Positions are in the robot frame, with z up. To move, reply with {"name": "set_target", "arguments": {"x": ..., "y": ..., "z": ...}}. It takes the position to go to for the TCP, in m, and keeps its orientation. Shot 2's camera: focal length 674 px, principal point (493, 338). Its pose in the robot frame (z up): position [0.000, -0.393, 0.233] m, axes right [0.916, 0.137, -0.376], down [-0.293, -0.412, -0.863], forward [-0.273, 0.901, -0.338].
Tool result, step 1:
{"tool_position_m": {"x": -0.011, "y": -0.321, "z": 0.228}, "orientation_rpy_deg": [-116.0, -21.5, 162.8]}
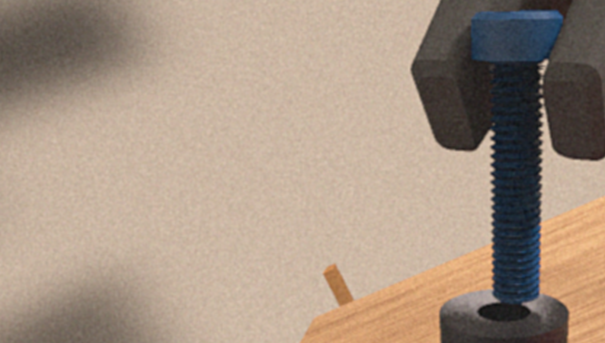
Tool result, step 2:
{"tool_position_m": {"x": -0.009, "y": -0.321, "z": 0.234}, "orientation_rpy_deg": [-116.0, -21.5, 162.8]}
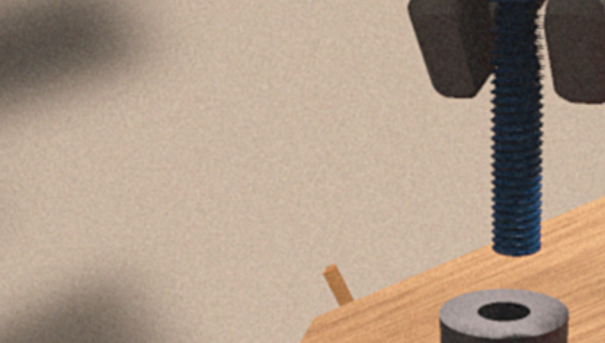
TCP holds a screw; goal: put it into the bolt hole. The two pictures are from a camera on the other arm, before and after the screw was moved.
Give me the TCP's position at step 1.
{"x": -0.011, "y": -0.321, "z": 0.228}
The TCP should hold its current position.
{"name": "set_target", "arguments": {"x": -0.009, "y": -0.321, "z": 0.234}}
